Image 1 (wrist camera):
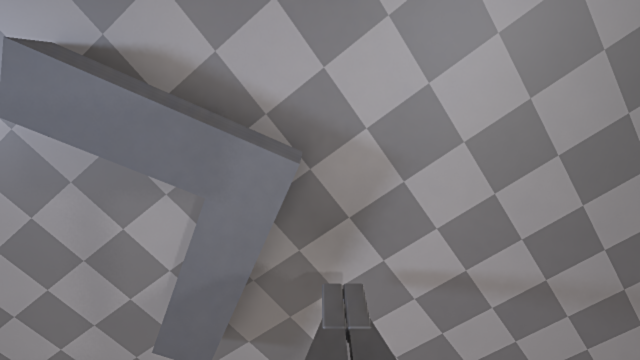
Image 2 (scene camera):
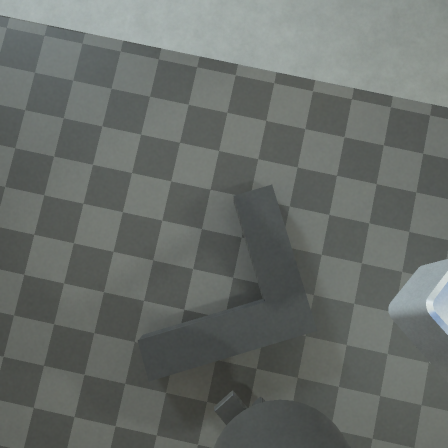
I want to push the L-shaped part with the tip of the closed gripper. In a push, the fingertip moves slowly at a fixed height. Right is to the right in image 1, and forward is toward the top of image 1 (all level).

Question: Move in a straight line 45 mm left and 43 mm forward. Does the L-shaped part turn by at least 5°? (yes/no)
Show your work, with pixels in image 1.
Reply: The push goes from [342, 290] to [239, 208].
In image 1, it goes mostly left.
The center of mass is at [190, 210]. Projected to the push's height, it's at [184, 215].
The push's line passes above the center of mass.
Pushing left, above the center of mass, turns it counterclockwise.
Answer: yes
